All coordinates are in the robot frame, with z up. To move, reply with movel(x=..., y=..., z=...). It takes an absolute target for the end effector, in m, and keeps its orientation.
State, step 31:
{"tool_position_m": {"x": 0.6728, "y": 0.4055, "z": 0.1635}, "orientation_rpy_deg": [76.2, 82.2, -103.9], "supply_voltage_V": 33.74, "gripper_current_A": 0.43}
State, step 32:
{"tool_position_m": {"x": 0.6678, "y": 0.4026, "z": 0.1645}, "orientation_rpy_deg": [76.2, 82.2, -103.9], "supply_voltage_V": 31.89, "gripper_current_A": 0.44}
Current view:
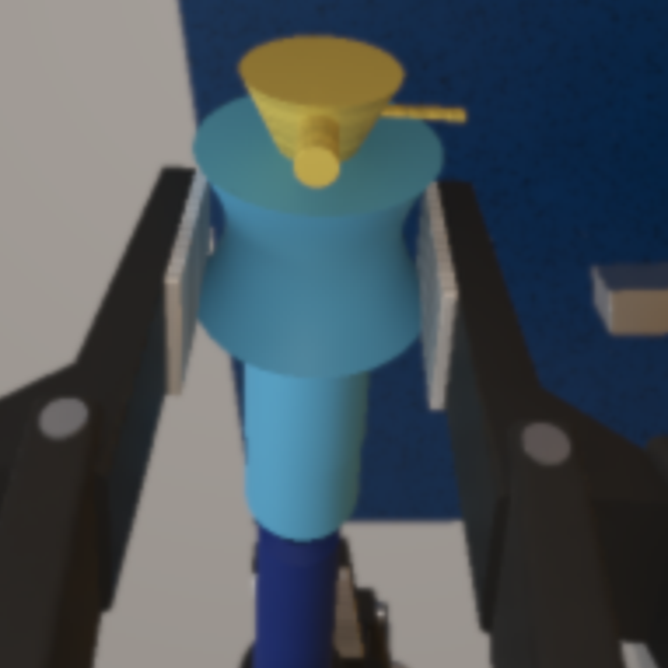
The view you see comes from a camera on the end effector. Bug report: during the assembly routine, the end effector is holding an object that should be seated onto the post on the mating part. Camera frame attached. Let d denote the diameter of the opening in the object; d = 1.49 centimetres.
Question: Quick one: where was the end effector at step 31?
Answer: {"x": 0.6728, "y": 0.4055, "z": 0.1635}
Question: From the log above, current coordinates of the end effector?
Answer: {"x": 0.6678, "y": 0.4026, "z": 0.1645}
